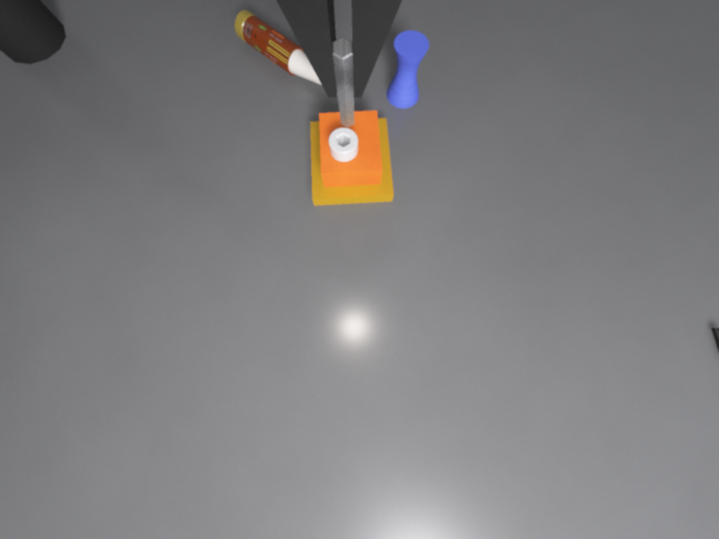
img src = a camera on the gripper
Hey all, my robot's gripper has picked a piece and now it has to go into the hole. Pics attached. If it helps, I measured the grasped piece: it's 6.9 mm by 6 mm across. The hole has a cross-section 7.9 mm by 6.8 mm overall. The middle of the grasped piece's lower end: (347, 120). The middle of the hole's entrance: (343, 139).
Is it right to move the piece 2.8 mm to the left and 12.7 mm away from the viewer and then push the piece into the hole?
No. Tilt the piece's back end 15° away from the viewer, pivoting on its leading end. Roll it 3° anticlockwise, as seen from its back end. Then make that move, and guide it straight in.
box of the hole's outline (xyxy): [337, 134, 349, 145]
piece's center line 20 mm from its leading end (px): (346, 95)
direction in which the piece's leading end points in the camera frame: [-0.01, -0.03, 1.00]
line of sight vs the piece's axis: 25°
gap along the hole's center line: 29.8 mm
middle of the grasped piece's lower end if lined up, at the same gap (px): (339, 97)
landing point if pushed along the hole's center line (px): (349, 159)
